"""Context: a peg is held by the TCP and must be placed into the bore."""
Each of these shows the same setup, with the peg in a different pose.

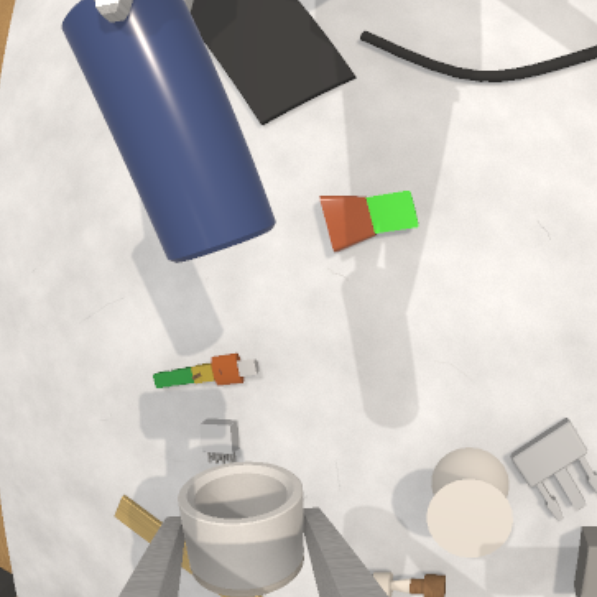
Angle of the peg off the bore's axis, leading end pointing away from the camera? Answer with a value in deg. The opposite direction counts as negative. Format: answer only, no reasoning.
4.4
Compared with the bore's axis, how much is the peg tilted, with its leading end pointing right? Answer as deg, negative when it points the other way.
14.7
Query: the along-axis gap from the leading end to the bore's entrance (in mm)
71.4

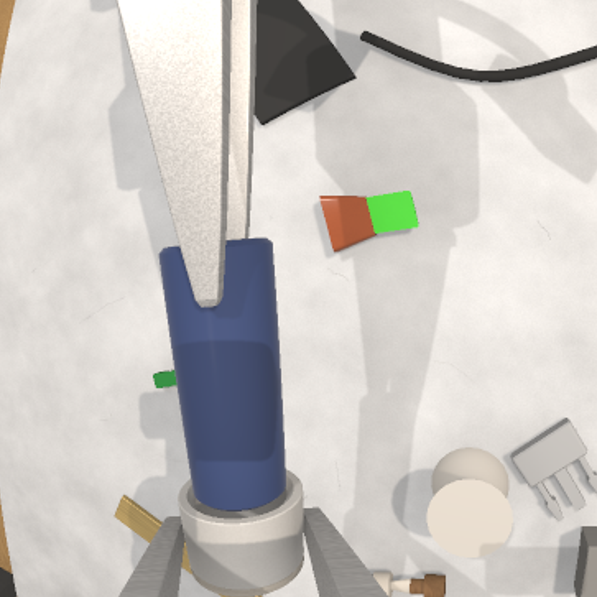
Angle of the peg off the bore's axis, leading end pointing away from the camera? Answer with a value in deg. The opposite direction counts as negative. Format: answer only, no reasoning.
0.0
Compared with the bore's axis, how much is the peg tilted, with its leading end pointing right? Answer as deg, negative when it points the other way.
0.0
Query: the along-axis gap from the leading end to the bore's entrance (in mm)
0.2

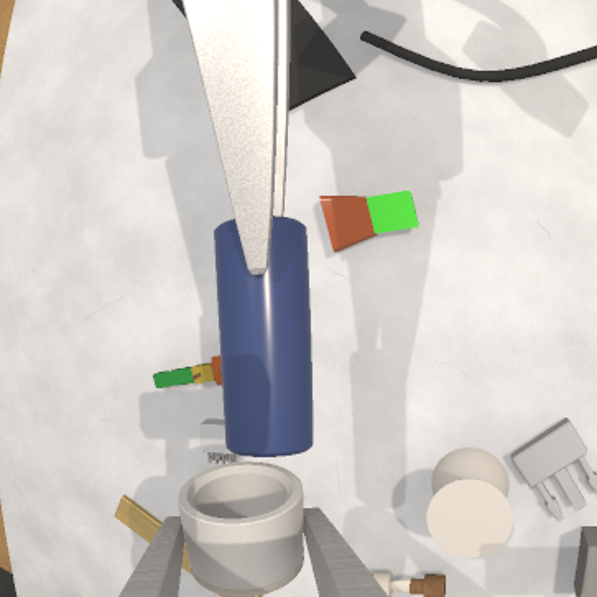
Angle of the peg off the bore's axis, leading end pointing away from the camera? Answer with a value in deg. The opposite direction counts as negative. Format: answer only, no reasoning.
-13.2
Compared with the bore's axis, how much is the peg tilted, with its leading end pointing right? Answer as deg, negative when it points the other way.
-2.0
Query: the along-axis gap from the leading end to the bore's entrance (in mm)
5.7

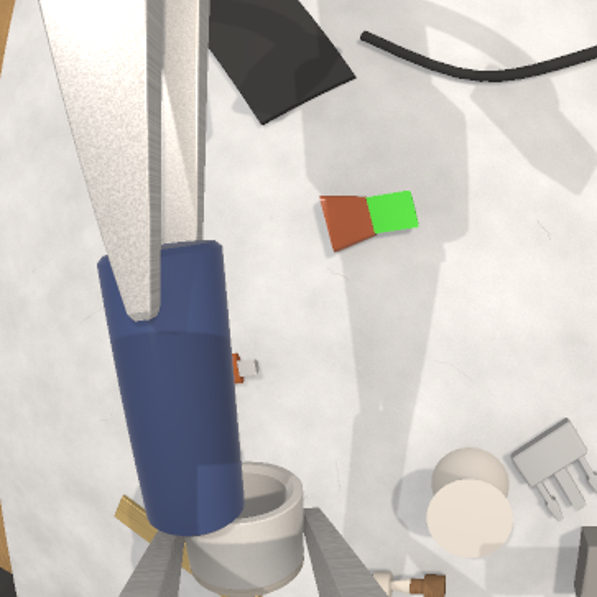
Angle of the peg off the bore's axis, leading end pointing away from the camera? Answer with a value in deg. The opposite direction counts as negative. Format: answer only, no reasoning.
2.5
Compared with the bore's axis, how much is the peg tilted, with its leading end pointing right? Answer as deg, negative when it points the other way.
-0.3
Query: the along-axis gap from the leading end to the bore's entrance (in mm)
0.7

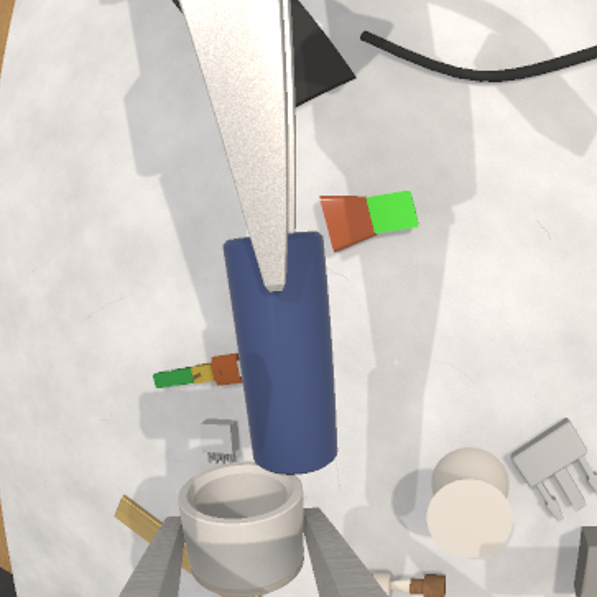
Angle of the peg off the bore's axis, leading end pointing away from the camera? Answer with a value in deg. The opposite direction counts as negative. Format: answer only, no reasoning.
0.9
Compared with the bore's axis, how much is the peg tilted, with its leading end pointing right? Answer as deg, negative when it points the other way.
2.8
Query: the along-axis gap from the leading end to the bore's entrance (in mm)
0.8

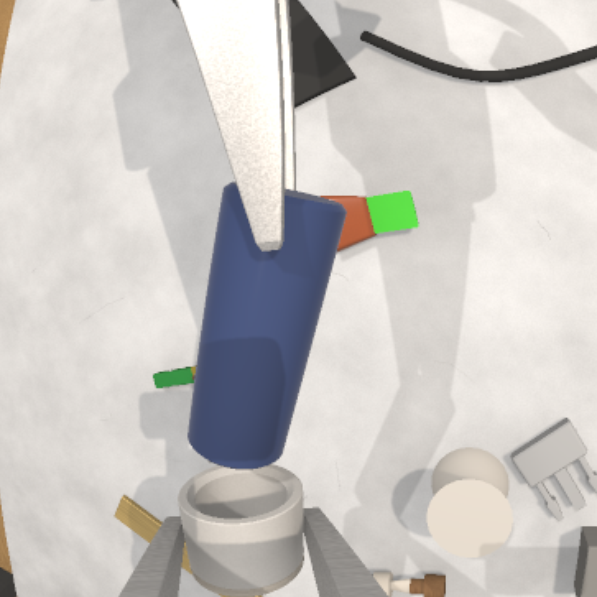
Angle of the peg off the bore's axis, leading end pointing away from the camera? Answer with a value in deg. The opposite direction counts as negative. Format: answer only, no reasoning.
10.5
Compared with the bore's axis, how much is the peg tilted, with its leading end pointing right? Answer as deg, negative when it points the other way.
-13.7
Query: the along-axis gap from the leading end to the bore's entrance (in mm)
14.4

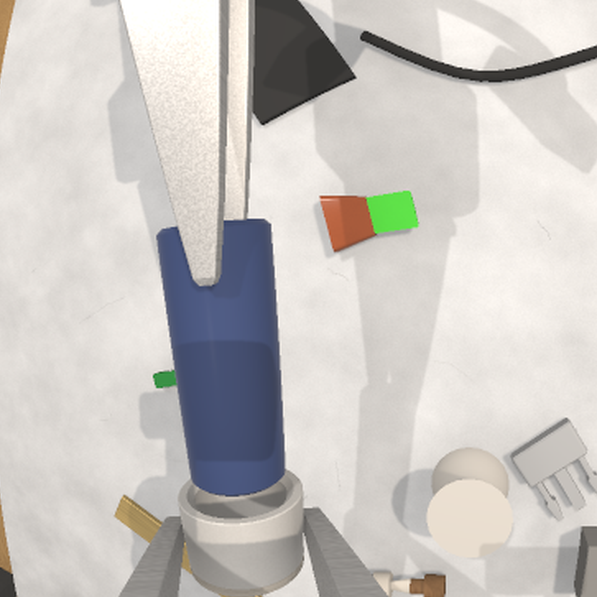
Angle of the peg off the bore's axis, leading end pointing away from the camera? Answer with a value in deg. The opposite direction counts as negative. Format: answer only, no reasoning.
0.0
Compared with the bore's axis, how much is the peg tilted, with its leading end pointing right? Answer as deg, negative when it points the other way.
0.0
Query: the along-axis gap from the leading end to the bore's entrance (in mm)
5.0

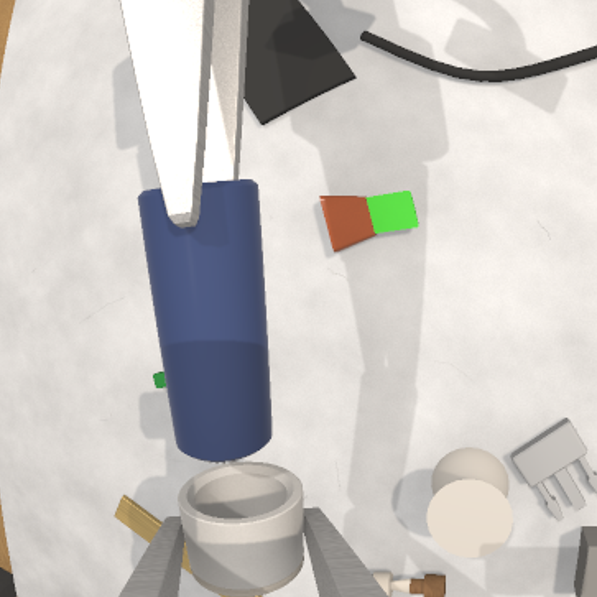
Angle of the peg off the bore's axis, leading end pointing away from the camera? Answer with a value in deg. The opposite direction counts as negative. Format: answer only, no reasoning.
5.8
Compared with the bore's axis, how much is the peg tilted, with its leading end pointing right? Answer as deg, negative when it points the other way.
-0.2
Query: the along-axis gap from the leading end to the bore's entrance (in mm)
15.8
